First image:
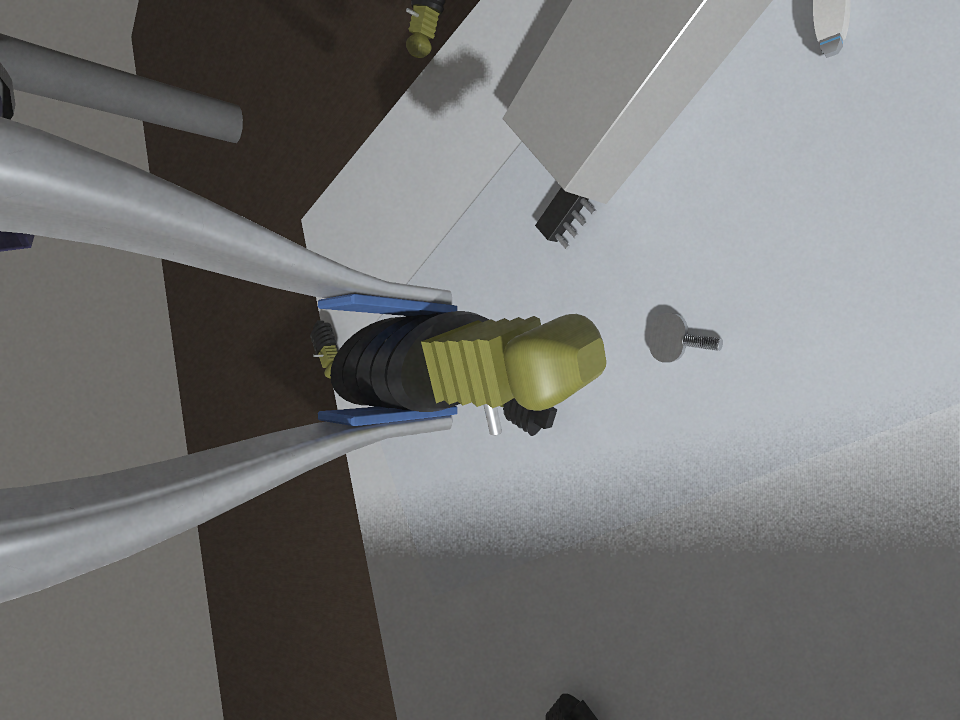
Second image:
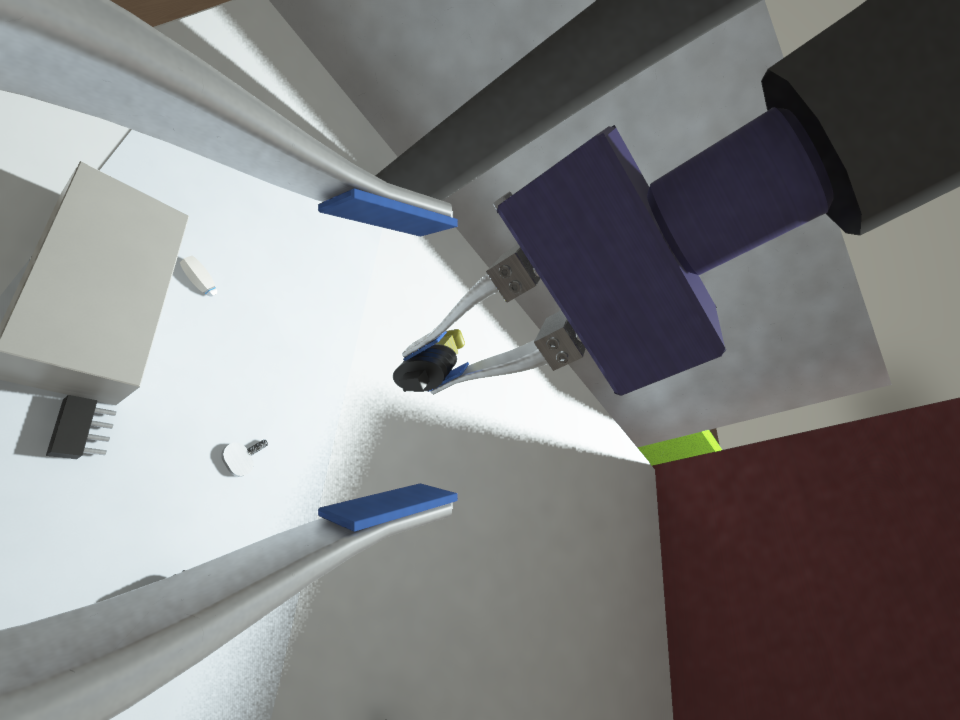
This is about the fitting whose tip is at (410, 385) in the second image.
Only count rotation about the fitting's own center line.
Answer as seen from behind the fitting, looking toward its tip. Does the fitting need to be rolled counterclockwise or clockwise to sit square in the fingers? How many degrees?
clockwise, 18°

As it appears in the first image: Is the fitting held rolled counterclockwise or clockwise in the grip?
counterclockwise
